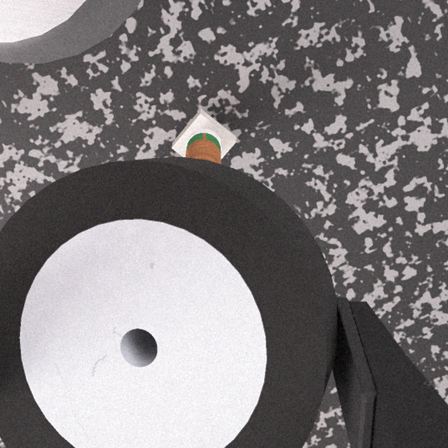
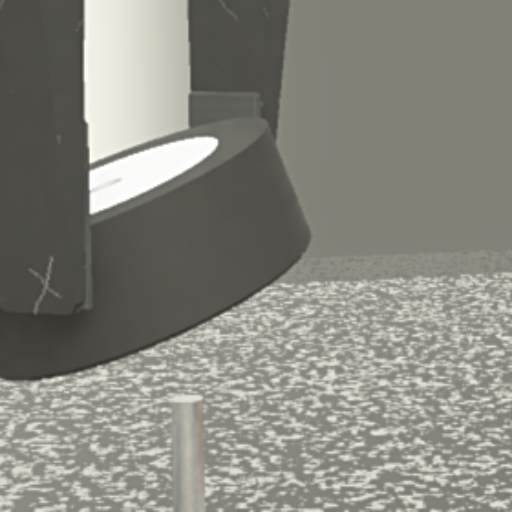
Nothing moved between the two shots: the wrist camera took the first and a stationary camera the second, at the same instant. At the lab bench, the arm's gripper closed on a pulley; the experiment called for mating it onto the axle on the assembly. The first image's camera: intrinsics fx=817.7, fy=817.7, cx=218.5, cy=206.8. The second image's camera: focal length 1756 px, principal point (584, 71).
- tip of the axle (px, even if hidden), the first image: (195, 294)
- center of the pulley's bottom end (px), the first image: (177, 317)
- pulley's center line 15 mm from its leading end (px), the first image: (147, 340)
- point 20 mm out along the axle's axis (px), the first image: (191, 355)
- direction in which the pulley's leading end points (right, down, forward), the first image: [0.23, -0.09, 0.97]
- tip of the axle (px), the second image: (186, 398)
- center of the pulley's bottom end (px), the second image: (154, 300)
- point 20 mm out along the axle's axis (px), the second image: (184, 266)
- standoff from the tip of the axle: 15 mm
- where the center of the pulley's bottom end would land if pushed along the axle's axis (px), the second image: (156, 400)
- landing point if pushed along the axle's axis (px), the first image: (181, 274)
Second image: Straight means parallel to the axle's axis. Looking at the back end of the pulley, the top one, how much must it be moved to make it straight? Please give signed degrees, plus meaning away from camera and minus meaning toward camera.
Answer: +4°
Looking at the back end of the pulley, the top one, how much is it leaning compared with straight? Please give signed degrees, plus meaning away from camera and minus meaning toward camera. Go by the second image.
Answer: -4°
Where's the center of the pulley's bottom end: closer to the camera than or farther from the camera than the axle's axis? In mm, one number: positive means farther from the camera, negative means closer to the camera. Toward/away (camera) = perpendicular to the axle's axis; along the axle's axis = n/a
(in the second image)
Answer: 0
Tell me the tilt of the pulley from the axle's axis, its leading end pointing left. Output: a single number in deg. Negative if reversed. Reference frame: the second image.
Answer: -20
